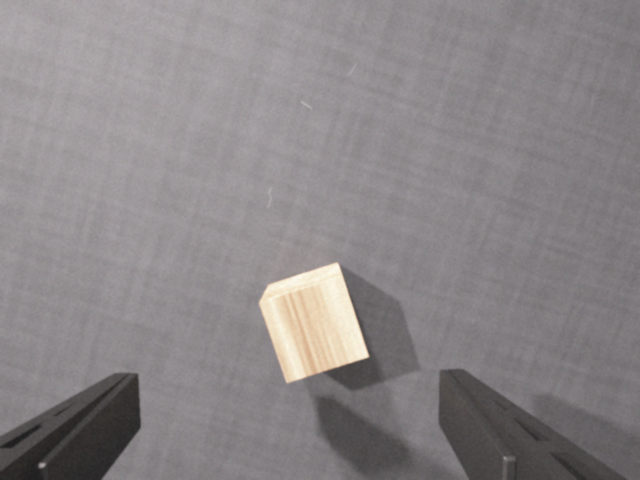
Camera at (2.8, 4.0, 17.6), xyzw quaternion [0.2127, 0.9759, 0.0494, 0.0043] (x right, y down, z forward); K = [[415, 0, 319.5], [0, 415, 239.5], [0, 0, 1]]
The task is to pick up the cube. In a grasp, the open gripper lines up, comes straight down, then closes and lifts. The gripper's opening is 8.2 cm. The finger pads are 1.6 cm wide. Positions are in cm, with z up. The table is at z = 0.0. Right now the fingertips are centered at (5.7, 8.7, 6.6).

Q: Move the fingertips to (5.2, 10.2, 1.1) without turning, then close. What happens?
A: It slips out as the fingers close.

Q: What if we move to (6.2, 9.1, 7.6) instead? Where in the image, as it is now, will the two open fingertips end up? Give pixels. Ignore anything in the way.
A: (111, 440) and (436, 436)

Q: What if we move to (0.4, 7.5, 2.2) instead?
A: (301, 257) and (519, 255)

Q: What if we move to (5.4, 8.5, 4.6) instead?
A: (171, 361) and (424, 358)

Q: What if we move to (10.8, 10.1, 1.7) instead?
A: (94, 422) and (299, 419)

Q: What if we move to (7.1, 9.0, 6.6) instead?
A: (100, 430) and (396, 426)

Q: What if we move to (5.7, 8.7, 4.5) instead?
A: (167, 369) and (419, 366)

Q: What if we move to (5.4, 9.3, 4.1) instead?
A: (189, 375) and (432, 373)

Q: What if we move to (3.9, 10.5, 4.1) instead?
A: (244, 389) and (485, 386)
